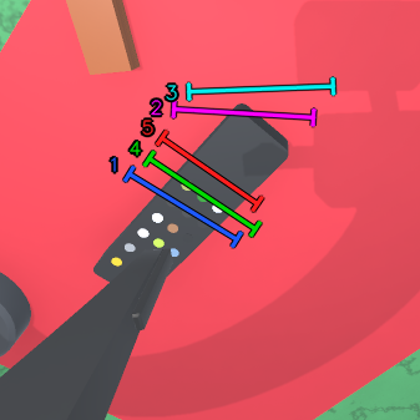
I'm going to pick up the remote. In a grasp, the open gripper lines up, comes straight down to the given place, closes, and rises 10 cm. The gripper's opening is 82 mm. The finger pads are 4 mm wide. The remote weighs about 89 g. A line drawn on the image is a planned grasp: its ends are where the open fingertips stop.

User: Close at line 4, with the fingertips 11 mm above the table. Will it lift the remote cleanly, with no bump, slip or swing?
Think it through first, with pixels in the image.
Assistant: Open fingertips: [149, 158] and [255, 229]
Way in: clear.
The fingers overlap it by 6 mm from their tips.
Width at the pads: 41 mm
Once gripped, the pads press on it head-on.
Weight: about 89 g
Center of mass: [187, 209], 18 mm horizontally from the middle of where it's gripped
The pads can hold that.
Answer: Yes
